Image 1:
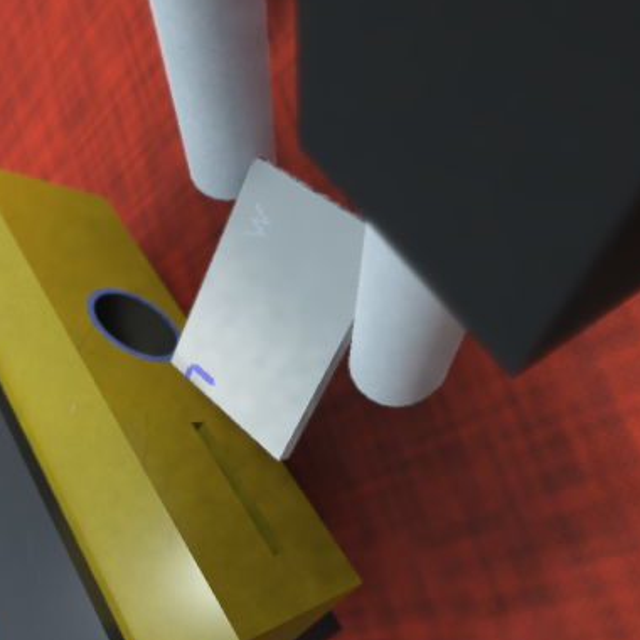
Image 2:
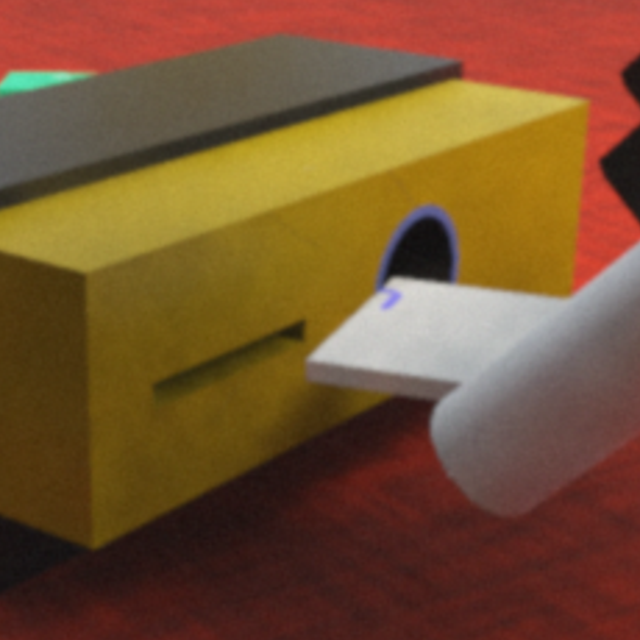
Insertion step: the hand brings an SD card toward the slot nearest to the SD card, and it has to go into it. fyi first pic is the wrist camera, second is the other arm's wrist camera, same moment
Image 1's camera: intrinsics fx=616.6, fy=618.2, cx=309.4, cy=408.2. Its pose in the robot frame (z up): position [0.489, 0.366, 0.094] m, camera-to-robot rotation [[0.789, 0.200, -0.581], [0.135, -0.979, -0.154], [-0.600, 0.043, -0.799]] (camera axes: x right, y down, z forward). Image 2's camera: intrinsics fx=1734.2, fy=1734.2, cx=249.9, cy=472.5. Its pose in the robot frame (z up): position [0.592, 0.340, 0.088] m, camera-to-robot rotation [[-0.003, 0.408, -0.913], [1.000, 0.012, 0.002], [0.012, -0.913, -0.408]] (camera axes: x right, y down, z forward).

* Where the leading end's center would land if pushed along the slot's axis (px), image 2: (277,307)
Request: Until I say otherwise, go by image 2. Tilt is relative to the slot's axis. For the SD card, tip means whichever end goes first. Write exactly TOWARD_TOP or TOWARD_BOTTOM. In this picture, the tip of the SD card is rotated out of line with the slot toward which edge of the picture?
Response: TOWARD_BOTTOM
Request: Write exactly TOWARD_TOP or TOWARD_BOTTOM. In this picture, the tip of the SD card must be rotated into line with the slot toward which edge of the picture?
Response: TOWARD_TOP
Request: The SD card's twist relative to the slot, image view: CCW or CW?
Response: CCW
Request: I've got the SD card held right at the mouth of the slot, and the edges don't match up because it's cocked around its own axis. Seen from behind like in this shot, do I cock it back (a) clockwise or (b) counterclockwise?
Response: a
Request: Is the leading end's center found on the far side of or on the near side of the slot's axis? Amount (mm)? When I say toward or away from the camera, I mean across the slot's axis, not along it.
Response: Far side, 5 mm
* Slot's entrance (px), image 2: (232,362)
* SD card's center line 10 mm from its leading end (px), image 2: (446,339)
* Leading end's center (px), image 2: (350,326)
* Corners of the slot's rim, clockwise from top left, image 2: (152,383), (305,318), (304,343), (152,411)
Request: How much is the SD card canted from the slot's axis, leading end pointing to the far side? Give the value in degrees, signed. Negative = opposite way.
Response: -12.0
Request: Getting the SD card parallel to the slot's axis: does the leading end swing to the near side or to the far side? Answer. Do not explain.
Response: Far side
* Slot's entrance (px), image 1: (237,484)
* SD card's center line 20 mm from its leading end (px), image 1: (284,283)
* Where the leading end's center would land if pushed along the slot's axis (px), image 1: (194,448)
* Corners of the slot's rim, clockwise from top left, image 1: (191,422), (204,421), (286,551), (273,556)
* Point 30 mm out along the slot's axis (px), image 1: (362,343)
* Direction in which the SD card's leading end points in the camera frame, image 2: [-0.91, -0.16, 0.38]
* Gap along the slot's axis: 9 mm
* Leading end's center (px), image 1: (226,408)
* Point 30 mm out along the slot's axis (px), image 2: (492,436)
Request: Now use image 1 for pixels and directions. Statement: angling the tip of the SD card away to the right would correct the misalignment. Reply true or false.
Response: false
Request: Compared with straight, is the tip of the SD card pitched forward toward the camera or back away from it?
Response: The tip is pitched forward toward the camera.
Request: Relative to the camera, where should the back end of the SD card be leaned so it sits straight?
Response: Toward the camera
